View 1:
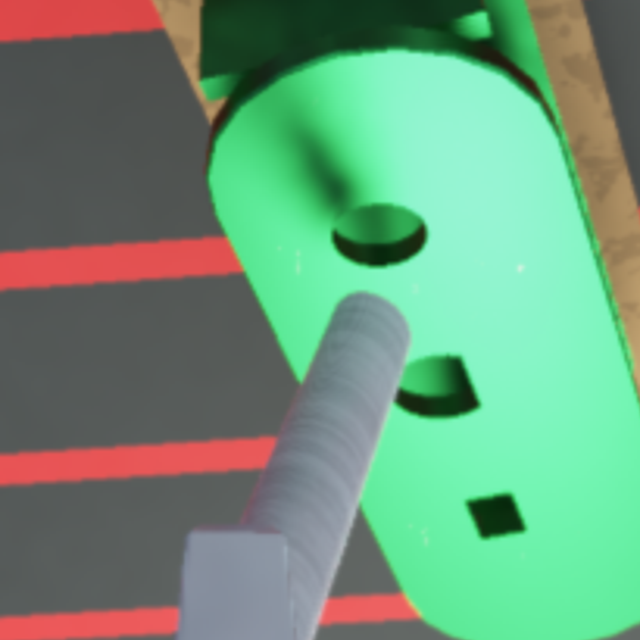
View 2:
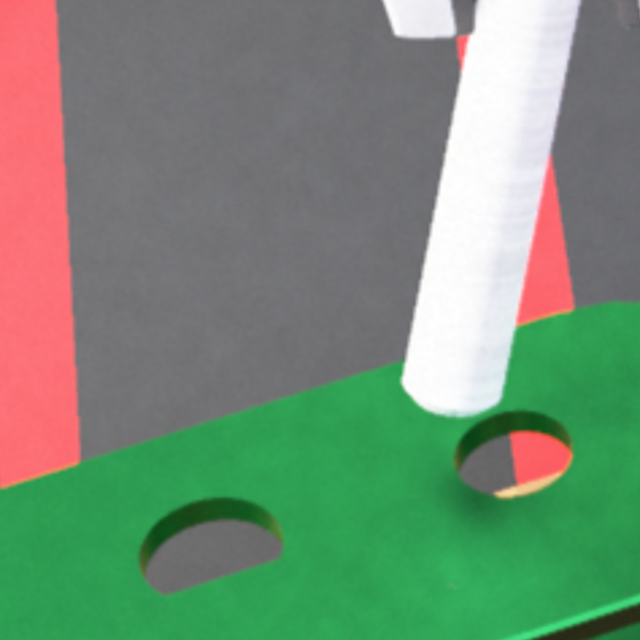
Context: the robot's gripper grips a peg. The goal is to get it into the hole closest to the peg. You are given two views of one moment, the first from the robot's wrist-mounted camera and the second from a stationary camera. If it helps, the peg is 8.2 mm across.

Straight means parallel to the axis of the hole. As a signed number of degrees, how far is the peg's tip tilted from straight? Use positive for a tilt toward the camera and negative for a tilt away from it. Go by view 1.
-20°
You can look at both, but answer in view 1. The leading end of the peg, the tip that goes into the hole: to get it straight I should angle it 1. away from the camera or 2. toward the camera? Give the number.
2
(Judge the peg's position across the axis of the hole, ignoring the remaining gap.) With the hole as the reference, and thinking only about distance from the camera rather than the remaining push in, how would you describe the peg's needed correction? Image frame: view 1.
Closer to the camera
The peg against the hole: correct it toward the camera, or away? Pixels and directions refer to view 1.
toward the camera
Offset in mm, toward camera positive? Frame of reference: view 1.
-5 mm
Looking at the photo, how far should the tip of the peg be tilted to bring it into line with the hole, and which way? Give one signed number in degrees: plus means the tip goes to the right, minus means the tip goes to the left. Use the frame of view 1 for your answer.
-19°
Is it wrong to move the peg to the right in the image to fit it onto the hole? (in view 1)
No
